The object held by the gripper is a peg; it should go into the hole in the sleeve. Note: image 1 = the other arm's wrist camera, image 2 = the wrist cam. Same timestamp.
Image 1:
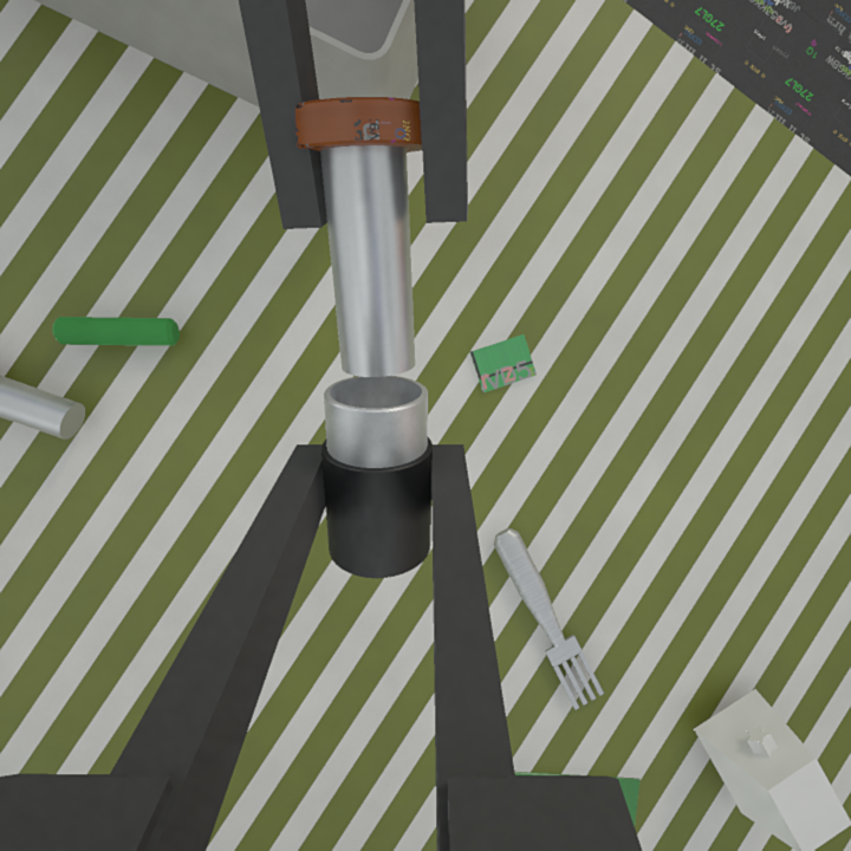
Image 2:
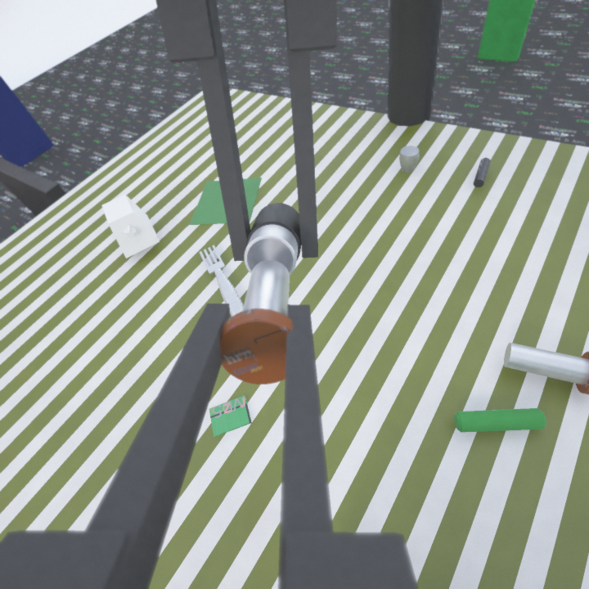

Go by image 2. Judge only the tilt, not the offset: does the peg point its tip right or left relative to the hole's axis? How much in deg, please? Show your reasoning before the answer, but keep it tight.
Tip at (270, 277)
50 mm back along its center line: (261, 342)
If it were straight, that would be at (254, 341)
The difference has a component of 6.5 px right
At about 2.69 px/mm, that's 6.5 / 2.69 = 2.4 mm
Its back end leans asin(2.4 / 50) = 3° that way, so its tip points left
So: left, 3°

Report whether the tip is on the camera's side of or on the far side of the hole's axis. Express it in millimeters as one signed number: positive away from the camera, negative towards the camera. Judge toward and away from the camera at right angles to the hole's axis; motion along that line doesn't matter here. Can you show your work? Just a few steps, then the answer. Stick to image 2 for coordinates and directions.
Image 2: tip at (270, 277), hole at (270, 260)
Image 1: tip at (378, 365), hole at (376, 390)
Let g be the gap along the axis, d the offset away from image 2's camera, and s the offset to the right in image 2
s ≈ 2.2 mm
In image 2 it looks 8.0 mm out along the axis: 0.45 g + 0.89 d - 0.01 s = 8.0
In image 1 it looks 6.5 mm out along the axis: 0.94 g + 0.32 d + 0.14 s = 6.5
Solving: g = 4.3 mm, d = 6.9 mm
So: 6.9
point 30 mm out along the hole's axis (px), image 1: (373, 265)
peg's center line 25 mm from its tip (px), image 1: (371, 264)
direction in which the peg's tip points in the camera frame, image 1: [0.03, 0.92, 0.40]
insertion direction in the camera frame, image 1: [-0.02, 0.91, 0.41]
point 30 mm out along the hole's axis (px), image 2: (261, 291)
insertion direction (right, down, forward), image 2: [0.06, -0.52, 0.85]
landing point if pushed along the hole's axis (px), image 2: (271, 273)
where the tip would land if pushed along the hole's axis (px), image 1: (379, 381)
